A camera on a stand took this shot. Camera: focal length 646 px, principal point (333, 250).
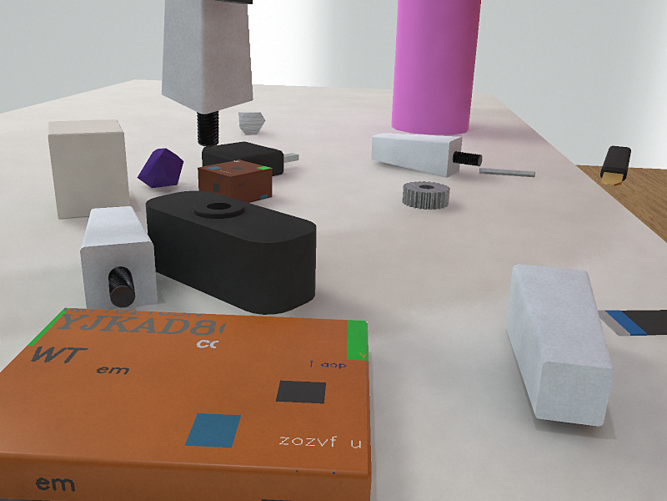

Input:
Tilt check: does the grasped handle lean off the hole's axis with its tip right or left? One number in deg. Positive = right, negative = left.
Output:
-1
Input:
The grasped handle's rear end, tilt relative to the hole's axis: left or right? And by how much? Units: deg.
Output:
right, 1°
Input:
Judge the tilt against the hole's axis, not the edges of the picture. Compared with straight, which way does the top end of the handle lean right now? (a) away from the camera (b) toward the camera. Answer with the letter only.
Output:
b
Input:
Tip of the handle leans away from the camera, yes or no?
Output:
Yes
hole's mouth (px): (219, 206)
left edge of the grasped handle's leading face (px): (197, 142)
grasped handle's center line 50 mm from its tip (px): (206, 2)
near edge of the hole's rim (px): (219, 209)
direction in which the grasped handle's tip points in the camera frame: [-0.10, 0.83, 0.55]
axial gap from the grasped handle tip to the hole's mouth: 24.3 mm
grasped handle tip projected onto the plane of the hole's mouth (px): (210, 205)
